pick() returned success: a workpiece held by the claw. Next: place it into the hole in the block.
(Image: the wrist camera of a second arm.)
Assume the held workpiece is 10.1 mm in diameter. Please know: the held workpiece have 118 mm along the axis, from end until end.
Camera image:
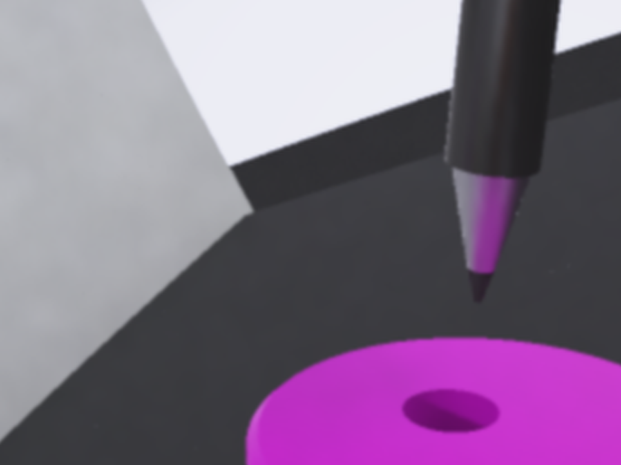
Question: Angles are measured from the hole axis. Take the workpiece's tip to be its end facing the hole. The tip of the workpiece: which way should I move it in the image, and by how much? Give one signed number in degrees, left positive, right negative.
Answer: -2.4°
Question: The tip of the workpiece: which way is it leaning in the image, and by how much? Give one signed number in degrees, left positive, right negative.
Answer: 2.4°
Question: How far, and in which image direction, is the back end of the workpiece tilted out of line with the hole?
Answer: 2.4° to the right
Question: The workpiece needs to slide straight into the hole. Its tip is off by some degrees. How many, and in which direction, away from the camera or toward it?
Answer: 2.1 degrees, away from the camera.
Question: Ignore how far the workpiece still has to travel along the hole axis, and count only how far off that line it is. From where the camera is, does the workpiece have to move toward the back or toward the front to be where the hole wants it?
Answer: front
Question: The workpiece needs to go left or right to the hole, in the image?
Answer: Left
